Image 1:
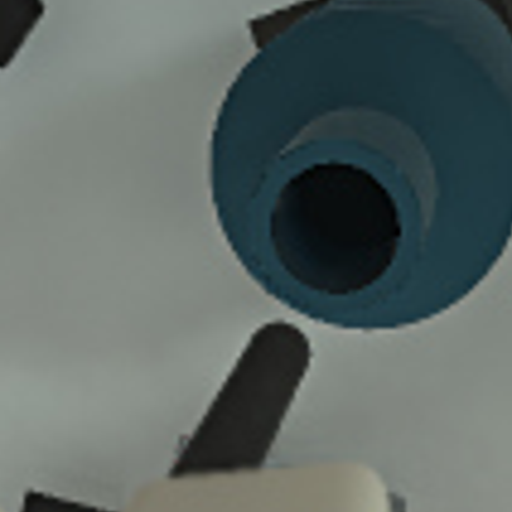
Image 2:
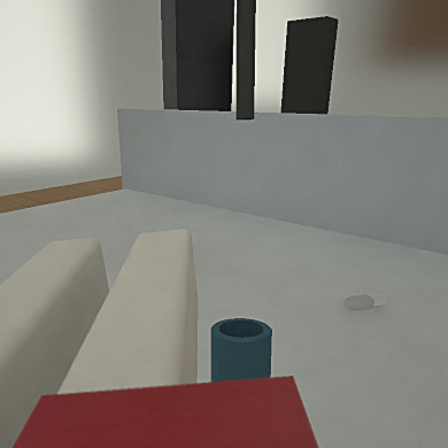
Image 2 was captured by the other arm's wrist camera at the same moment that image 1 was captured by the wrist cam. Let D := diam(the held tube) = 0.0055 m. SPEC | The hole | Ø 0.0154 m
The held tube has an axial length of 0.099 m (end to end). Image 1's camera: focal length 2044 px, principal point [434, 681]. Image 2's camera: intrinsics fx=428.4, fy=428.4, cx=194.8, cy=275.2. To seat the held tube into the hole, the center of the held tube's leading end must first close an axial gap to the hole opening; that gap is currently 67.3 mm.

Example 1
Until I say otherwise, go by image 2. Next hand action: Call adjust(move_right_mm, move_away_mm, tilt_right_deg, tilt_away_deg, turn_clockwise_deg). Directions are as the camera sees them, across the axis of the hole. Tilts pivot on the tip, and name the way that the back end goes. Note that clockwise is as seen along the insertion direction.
adjust(-0.5, 1.7, 0, 0, 0)
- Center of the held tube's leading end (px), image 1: [279, 352]
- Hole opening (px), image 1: [335, 229]
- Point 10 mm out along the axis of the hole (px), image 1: [326, 244]
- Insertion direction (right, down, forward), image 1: [0.05, -0.38, 0.93]
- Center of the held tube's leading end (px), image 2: [244, 119]
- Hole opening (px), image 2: [241, 328]
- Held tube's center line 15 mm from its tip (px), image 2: [245, 64]
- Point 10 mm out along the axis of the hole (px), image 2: [241, 300]
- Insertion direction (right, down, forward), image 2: [0.02, 0.97, 0.25]
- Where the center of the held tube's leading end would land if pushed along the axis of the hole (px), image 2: [242, 330]
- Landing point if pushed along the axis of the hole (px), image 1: [348, 223]
